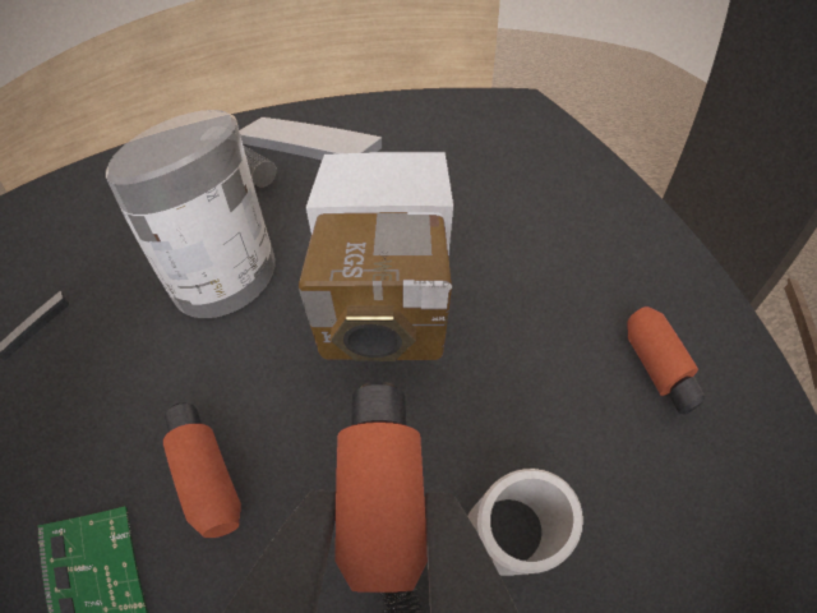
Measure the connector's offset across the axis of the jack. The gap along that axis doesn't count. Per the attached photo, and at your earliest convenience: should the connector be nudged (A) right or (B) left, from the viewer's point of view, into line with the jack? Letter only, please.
B
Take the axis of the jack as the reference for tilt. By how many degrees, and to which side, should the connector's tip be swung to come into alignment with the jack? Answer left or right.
3 degrees, right
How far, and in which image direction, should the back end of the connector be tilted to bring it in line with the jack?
3° to the left
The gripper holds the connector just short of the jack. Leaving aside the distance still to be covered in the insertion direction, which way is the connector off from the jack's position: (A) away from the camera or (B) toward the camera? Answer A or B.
B
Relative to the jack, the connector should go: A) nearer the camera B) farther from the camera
B
